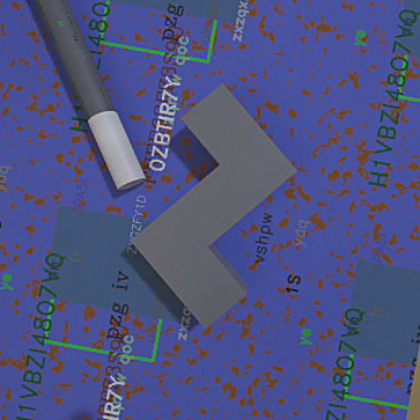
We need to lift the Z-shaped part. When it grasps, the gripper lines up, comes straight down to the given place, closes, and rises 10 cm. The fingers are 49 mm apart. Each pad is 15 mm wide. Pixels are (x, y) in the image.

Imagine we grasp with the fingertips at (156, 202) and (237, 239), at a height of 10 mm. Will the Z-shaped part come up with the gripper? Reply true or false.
true
